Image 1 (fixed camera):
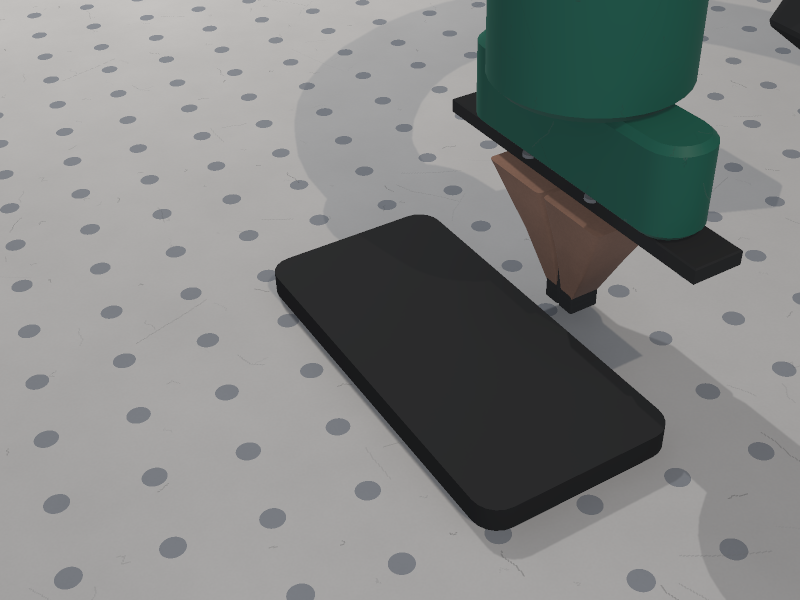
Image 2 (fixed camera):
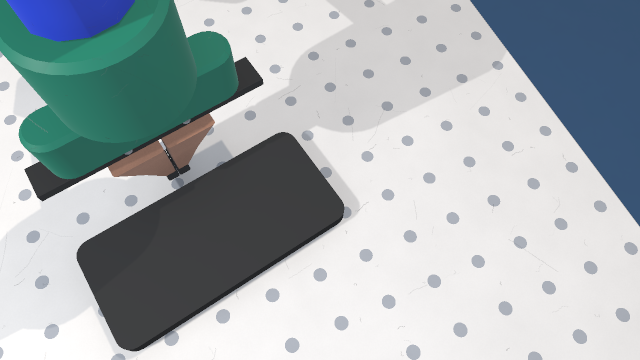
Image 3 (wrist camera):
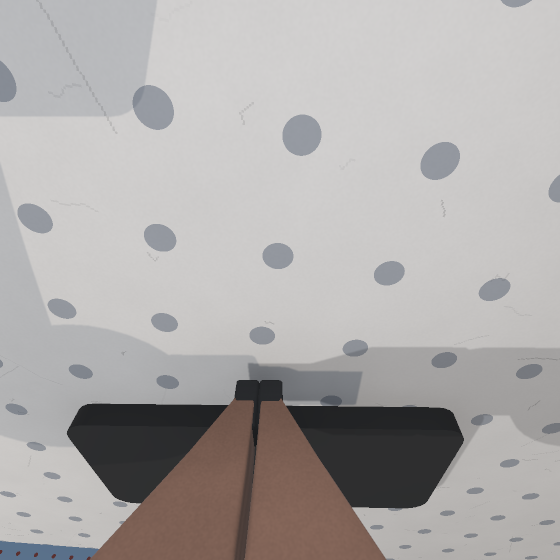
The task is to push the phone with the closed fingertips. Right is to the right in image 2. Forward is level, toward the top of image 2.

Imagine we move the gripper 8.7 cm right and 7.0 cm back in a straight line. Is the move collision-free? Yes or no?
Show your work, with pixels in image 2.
Path of the gripper's tip: (176, 168) to (309, 275)
Height above the table: 0.4 cm to 0.4 cm
After 1.0 cm, a finger hits the phone at (192, 181).
Answer: No
